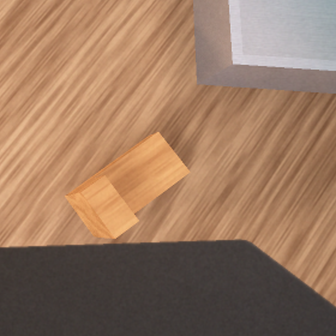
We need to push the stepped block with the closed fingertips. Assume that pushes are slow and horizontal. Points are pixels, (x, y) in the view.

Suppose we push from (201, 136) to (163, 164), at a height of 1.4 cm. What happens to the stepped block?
It slides along with almost no turn.
